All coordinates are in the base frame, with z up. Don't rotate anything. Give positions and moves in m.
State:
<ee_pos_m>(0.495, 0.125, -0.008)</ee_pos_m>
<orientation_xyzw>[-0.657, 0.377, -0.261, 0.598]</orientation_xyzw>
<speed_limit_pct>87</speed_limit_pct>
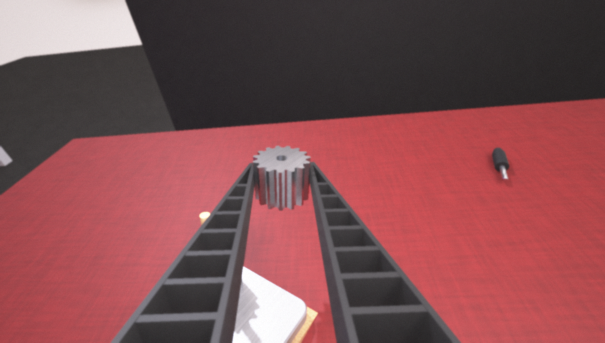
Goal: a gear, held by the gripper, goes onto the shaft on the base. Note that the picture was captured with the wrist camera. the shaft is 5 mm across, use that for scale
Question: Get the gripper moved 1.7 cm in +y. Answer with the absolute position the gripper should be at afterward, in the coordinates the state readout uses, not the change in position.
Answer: (0.495, 0.142, -0.008)
